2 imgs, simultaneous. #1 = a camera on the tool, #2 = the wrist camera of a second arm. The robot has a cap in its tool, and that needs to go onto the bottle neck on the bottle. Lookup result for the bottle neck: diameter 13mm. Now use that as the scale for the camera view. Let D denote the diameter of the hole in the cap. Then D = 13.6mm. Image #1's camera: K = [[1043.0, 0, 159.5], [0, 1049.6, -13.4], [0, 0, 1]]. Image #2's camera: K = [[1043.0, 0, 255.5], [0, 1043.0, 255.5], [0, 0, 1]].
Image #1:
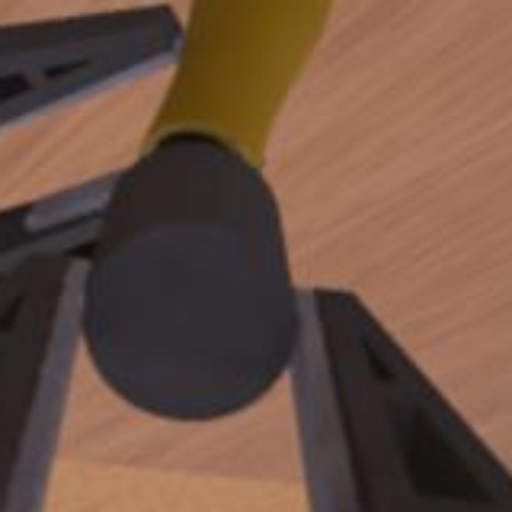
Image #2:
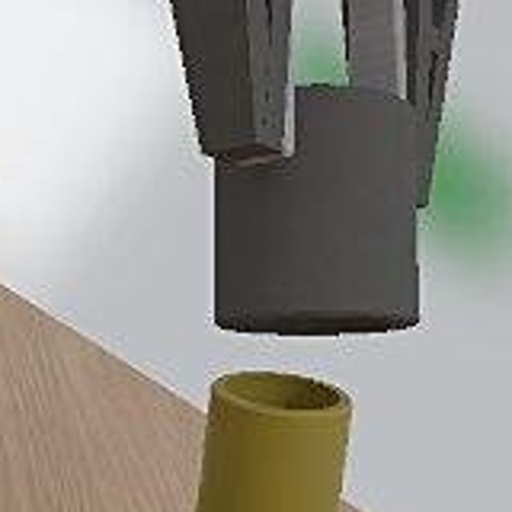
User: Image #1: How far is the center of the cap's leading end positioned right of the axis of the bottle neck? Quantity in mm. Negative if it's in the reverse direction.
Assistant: 1.7
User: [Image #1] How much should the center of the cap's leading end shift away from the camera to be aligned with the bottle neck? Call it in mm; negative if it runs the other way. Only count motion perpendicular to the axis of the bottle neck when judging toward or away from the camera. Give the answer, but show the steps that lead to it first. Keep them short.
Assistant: Image #1: leading end at (192, 226), bottle neck at (195, 172)
Image #2: leading end at (316, 326), bottle neck at (282, 390)
Let g be the gap along the axis, d the offset away from image #1's camera, and s the offset to the right in image #1
s ≈ 1.7 mm
In image #1 it looks 5.2 mm out along the axis: 0.63 g + 0.78 d - 0.01 s = 5.2
In image #2 it looks 6.1 mm out along the axis: 0.96 g - 0.2 d + 0.2 s = 6.1
Solving: g = 6.3 mm, d = 1.6 mm
Answer: -1.6
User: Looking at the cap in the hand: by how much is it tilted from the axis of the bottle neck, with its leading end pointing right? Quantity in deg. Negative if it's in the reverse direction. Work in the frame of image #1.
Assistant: -8
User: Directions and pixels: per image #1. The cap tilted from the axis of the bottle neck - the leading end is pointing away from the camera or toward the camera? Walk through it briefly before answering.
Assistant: If it were straight, the cap would be seen about 42° from end-on
It's seen about 24° from end-on
Its tail end leans 42 - 24 = 18° toward the camera, so its leading end points away from the camera
Answer: away
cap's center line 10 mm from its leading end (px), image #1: (190, 272)
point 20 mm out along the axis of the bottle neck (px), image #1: (143, 303)
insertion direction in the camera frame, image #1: [0.26, -0.44, 0.86]
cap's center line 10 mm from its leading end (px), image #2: (314, 216)
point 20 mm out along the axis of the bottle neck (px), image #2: (309, 171)
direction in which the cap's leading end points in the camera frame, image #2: [0.00, 0.99, -0.17]
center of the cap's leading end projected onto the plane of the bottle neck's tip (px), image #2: (307, 394)
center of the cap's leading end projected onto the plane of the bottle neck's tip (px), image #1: (205, 189)
